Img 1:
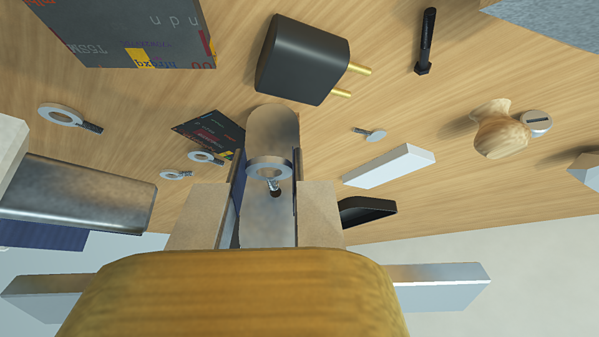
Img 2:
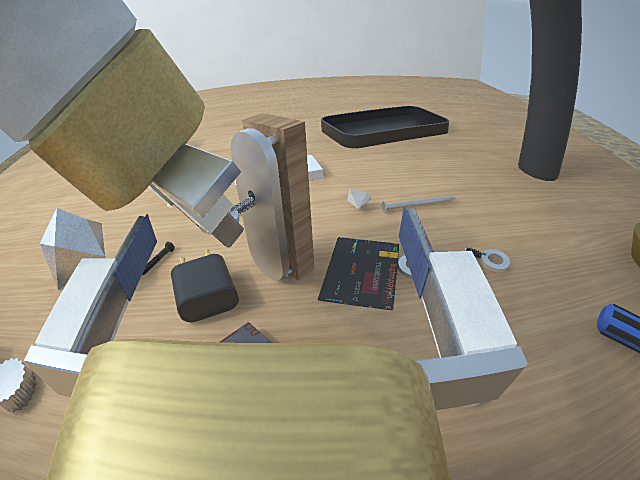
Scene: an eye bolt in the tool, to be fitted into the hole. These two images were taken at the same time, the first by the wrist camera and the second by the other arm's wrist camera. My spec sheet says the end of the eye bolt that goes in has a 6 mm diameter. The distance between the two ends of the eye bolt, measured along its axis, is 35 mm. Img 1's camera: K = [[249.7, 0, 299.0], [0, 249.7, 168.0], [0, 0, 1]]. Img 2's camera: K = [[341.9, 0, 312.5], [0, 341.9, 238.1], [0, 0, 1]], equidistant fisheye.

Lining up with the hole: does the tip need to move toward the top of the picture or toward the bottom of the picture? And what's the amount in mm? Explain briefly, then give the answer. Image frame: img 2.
Tip at [252, 201], hole at [251, 195]
Gap along the axis ≈ 0.6 mm
Pushed straight in, it lands at [253, 201]
Its miss has a component of 5.9 px toward the bottom of the picture
Scale that way ≈ 1.73 px/mm
Offset = 5.9 / 1.73 = 3.4 mm
=> 3.4 mm up
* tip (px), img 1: [273, 186]
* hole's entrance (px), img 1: [275, 192]
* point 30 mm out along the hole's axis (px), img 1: [270, 171]
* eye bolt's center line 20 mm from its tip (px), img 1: [270, 172]
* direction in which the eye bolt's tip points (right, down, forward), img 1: [-0.01, 0.40, 0.92]
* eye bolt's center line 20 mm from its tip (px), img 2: [224, 216]
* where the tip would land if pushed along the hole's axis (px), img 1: [273, 186]
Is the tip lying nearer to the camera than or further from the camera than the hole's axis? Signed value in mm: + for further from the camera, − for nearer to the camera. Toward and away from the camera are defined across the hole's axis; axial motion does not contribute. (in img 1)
3.5
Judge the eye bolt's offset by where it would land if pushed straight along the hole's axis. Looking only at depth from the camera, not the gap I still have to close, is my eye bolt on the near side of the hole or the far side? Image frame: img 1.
It's on the far side.
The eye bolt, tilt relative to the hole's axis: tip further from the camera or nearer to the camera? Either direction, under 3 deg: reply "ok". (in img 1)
ok
